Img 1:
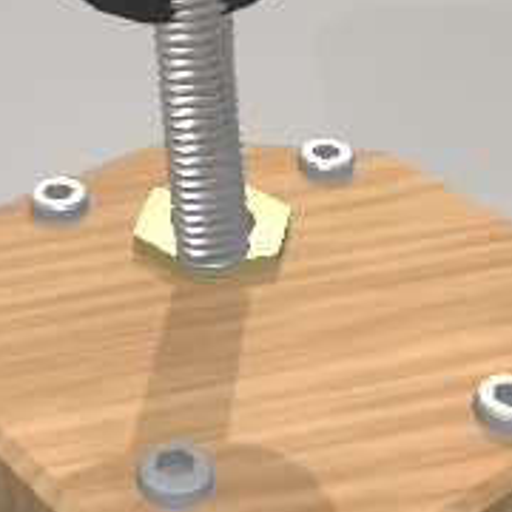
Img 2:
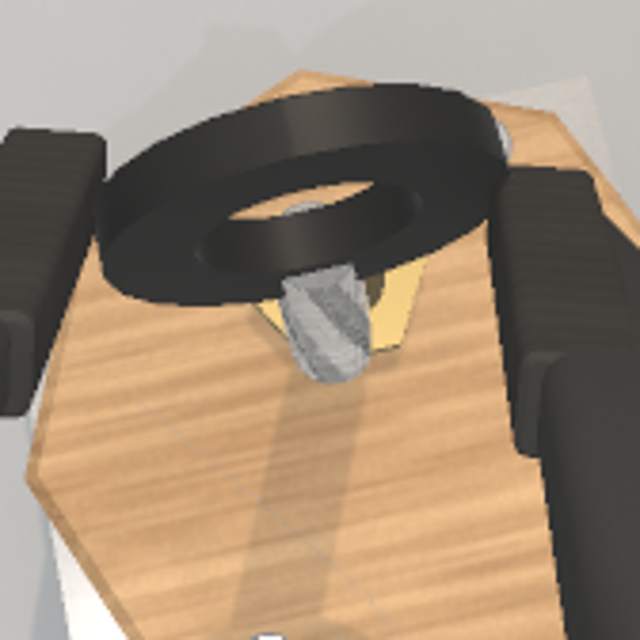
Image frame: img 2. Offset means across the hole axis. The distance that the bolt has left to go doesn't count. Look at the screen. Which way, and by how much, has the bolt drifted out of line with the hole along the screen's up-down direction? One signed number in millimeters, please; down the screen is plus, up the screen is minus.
+6.8 mm

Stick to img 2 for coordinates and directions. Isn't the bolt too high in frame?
No

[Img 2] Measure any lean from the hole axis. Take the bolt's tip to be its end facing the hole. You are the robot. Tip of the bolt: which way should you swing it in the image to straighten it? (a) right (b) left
b

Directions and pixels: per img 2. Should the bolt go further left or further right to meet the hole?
right

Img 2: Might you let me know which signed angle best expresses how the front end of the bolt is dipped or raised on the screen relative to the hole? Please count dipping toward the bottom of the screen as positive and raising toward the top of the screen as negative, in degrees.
+5°

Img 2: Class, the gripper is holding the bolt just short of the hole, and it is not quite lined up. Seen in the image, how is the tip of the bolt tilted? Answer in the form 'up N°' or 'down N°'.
down 5°

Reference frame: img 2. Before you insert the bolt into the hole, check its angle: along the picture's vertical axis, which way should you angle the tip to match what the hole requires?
Up
